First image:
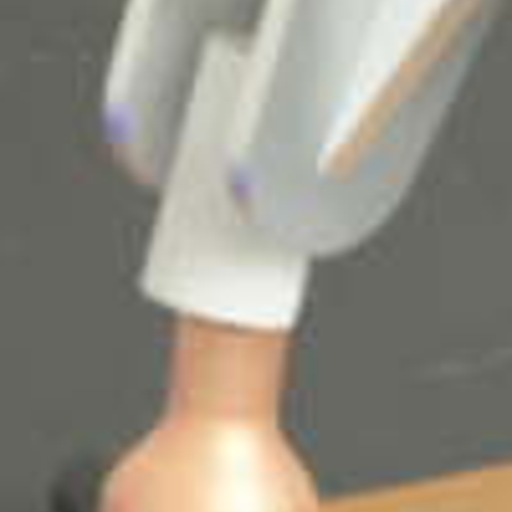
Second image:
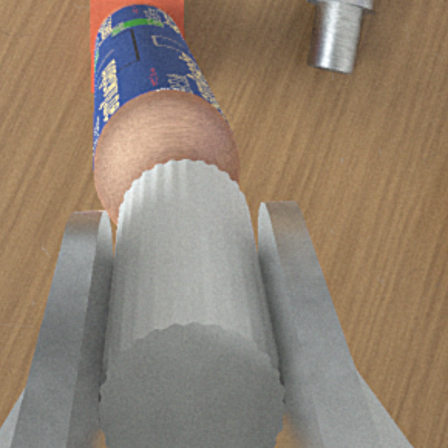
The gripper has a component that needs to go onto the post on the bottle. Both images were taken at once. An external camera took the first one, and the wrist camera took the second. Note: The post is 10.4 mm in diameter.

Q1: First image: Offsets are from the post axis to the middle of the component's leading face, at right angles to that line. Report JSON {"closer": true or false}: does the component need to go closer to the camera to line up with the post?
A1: {"closer": false}
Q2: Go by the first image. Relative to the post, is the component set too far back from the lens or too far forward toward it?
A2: Too far forward toward the lens, 1.7 mm.
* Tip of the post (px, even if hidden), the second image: (184, 234)
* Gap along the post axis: 1.6 mm
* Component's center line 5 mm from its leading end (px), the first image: (230, 255)
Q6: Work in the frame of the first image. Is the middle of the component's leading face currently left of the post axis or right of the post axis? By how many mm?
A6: 1.7 mm left
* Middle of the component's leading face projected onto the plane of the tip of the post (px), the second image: (182, 214)
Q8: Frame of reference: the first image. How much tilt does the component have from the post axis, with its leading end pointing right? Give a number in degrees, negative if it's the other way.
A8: -8
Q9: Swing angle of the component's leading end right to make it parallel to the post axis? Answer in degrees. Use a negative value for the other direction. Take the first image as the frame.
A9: 8
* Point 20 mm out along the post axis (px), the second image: (210, 343)
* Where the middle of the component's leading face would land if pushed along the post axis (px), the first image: (215, 318)
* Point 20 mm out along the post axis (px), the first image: (257, 121)
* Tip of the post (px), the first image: (233, 316)
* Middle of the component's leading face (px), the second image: (184, 220)
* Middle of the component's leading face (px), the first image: (217, 303)
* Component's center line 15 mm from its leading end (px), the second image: (187, 312)
